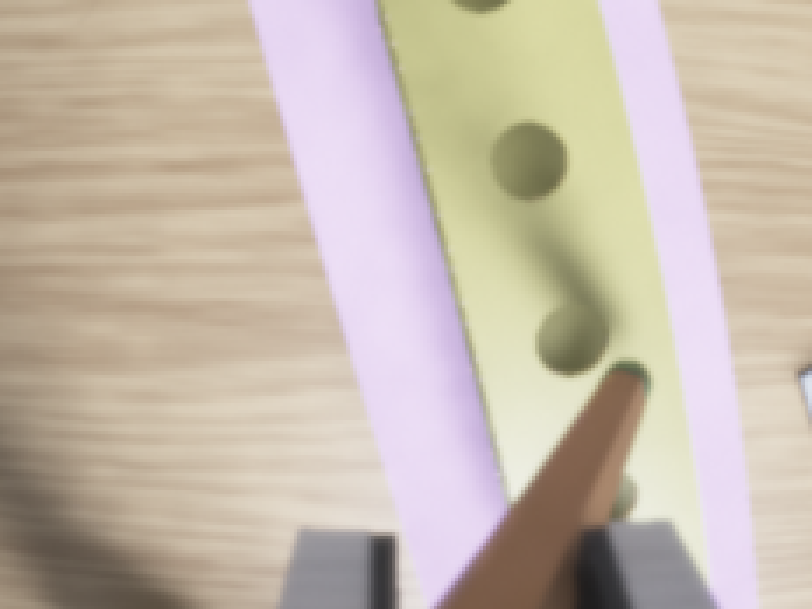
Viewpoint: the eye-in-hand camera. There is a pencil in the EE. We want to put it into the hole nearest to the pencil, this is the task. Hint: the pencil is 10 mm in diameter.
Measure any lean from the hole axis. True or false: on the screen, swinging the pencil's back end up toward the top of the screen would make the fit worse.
True

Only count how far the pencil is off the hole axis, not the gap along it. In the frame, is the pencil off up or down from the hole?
down

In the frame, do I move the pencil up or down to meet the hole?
up

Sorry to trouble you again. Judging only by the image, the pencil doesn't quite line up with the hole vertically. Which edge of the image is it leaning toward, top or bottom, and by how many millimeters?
Bottom, 6.2 mm

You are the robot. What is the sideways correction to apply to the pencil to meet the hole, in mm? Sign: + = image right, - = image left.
-9.8 mm

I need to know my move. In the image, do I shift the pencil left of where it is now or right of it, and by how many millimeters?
Left of it, 9.8 mm

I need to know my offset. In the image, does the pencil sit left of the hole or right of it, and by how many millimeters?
Right of it, 9.8 mm

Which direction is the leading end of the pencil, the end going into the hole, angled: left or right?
right

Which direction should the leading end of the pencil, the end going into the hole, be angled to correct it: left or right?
left
